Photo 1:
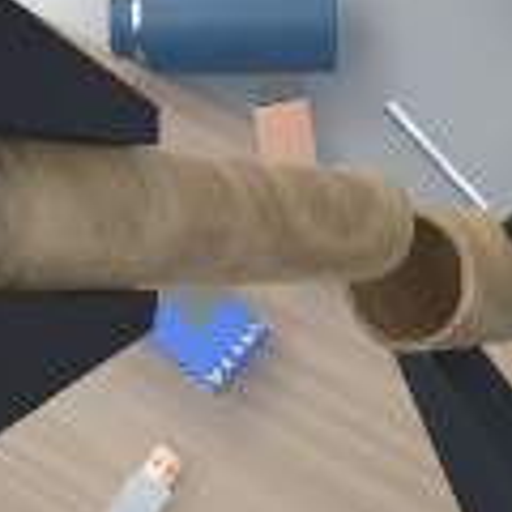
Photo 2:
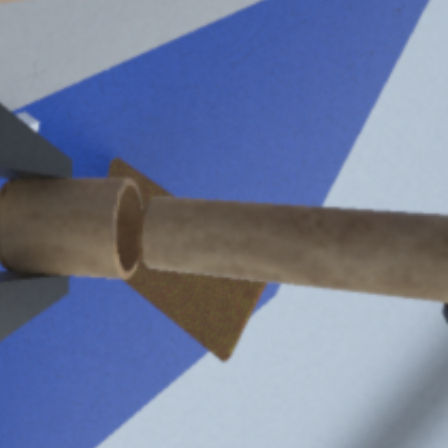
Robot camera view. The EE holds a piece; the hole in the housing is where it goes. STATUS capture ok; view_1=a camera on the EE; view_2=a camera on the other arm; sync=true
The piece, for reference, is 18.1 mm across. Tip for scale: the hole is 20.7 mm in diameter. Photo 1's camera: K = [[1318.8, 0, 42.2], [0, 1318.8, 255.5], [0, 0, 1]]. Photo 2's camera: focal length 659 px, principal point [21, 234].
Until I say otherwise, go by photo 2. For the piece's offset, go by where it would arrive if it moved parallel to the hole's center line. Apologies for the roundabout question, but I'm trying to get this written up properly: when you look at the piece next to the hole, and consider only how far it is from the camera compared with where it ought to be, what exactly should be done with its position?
Move it closer to the camera

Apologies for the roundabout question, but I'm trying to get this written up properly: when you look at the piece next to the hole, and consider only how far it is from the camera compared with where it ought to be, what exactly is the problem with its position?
It's too far from the camera

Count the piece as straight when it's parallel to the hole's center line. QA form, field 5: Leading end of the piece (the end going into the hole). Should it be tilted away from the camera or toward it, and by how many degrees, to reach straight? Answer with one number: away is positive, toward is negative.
-2°

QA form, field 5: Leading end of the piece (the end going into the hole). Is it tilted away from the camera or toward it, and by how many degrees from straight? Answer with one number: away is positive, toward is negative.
2°

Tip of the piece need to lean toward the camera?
Yes

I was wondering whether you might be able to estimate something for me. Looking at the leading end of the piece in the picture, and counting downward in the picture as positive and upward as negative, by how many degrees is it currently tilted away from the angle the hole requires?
-3°

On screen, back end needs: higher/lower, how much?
Higher, 3°

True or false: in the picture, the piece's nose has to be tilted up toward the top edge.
False
